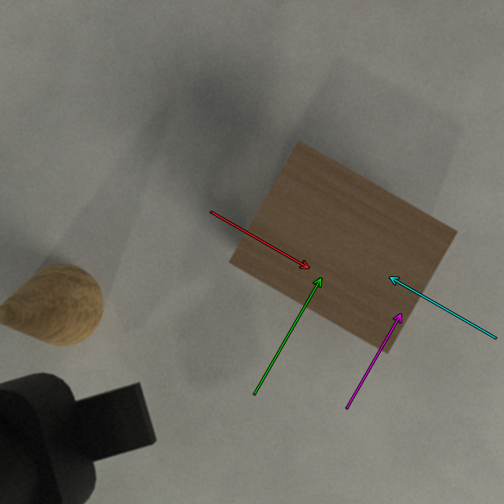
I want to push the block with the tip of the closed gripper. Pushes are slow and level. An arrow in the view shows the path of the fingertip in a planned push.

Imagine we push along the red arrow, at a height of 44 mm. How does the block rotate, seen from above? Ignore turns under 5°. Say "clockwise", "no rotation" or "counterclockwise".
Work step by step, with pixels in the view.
The push goes from (211, 212) to (308, 267).
In the view, it goes mostly right.
The center of mass is at (338, 248).
The push's line passes below the center of mass.
Pushing right, below the center of mass, turns it counterclockwise.
Answer: counterclockwise
